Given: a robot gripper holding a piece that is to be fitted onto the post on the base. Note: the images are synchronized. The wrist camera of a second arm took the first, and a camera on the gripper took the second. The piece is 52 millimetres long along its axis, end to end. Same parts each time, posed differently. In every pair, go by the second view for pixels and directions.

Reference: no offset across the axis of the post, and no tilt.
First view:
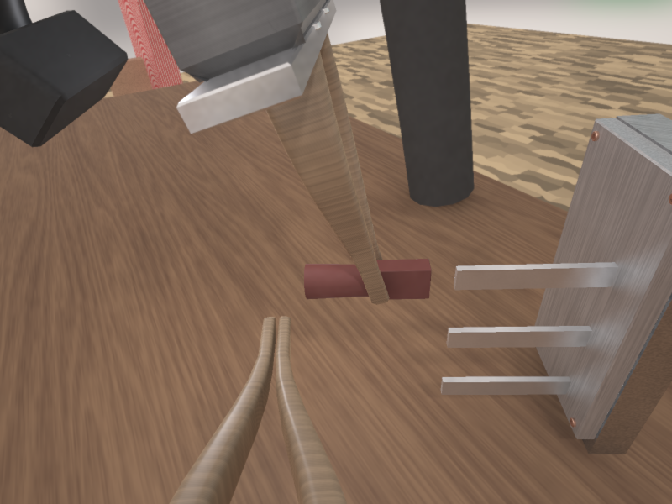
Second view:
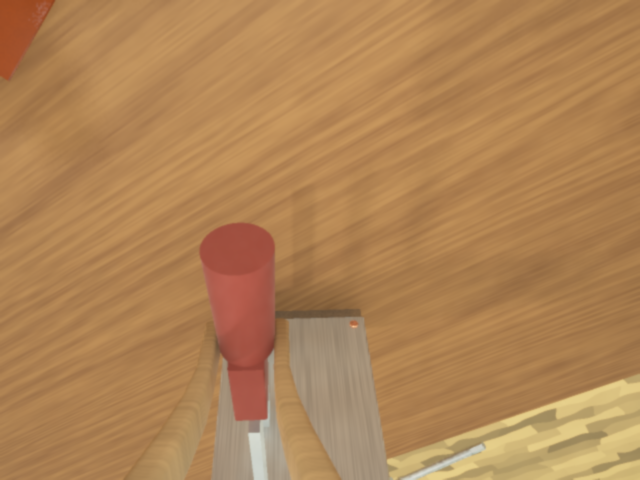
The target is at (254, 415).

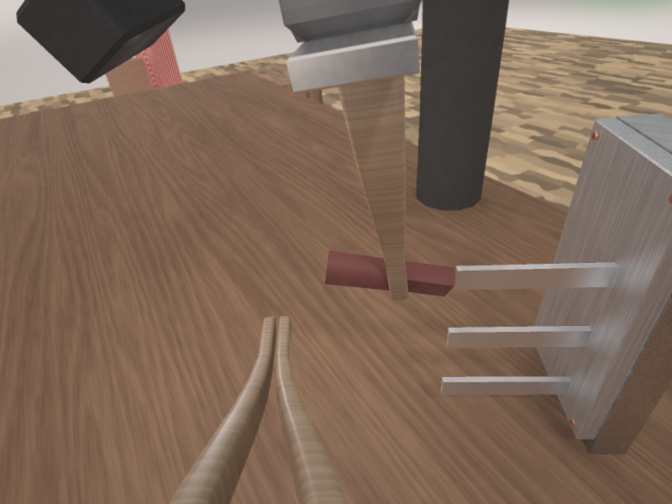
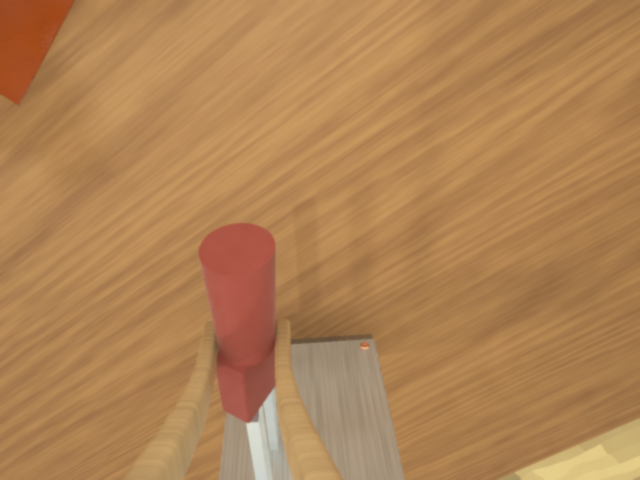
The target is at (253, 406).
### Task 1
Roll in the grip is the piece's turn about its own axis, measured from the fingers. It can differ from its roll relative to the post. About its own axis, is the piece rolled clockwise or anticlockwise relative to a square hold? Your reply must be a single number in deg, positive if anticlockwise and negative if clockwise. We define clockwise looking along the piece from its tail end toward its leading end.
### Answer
-32

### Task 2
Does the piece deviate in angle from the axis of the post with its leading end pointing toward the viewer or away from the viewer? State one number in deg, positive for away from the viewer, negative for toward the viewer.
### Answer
+9

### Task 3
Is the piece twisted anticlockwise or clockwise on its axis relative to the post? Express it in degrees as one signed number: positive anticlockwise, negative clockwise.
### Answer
-32

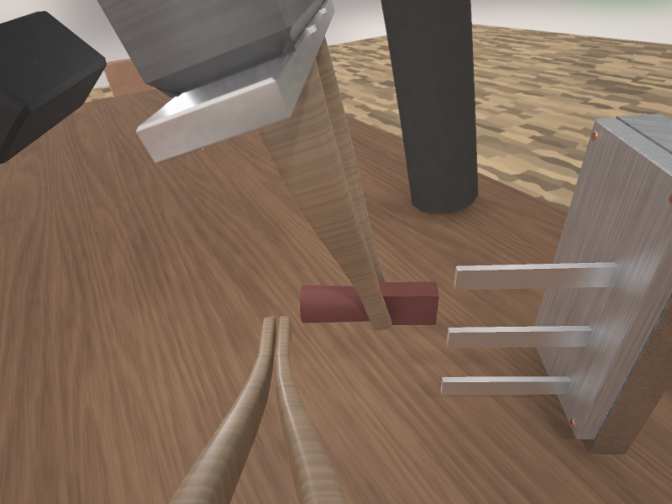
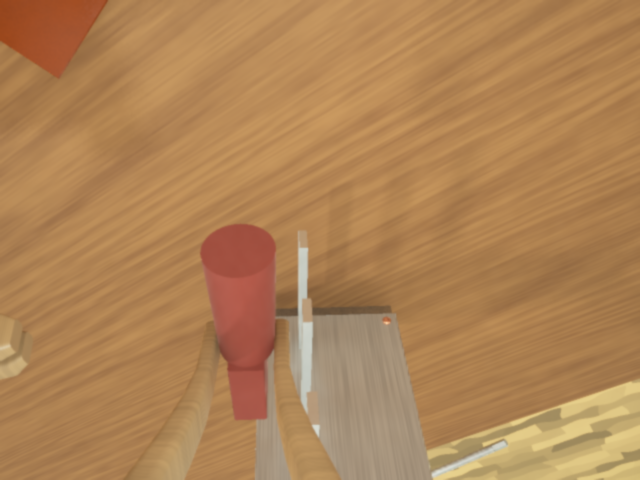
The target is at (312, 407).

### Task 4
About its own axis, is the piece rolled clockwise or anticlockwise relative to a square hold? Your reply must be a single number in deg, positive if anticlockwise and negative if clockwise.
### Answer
0

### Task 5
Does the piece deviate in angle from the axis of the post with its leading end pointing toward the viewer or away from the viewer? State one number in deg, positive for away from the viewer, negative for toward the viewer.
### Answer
+1

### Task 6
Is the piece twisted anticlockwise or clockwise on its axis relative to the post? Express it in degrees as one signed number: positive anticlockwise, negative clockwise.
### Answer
0
